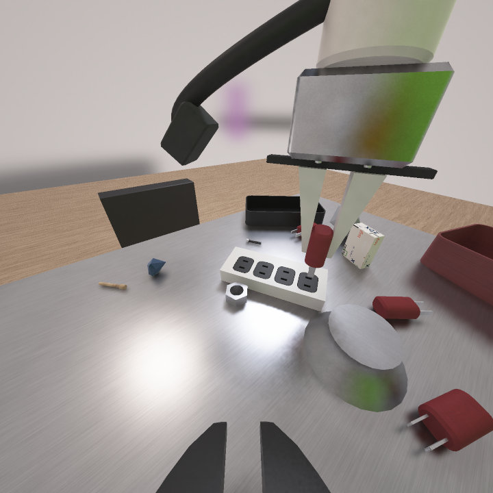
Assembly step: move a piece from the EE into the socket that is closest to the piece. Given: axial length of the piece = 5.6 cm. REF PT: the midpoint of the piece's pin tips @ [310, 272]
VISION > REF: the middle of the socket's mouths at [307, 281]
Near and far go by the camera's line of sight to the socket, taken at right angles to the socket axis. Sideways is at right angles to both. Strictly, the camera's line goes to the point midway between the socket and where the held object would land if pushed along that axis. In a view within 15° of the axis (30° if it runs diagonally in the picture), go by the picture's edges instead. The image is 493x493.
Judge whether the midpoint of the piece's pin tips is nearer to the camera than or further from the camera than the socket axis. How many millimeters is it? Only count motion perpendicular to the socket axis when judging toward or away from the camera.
nearer, 7 mm
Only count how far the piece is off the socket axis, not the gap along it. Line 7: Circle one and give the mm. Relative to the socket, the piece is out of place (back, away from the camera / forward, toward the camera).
Forward, toward the camera, 7 mm
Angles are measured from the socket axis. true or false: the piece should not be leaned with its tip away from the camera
false
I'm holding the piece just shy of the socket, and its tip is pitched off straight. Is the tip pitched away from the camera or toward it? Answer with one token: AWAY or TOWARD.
TOWARD
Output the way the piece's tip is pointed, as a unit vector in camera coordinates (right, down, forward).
[-0.02, 0.82, 0.57]
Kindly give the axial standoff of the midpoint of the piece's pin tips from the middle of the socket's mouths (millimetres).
23 mm
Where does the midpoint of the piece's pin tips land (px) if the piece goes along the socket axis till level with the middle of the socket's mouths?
[306, 285]
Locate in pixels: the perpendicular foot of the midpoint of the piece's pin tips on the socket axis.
[311, 268]
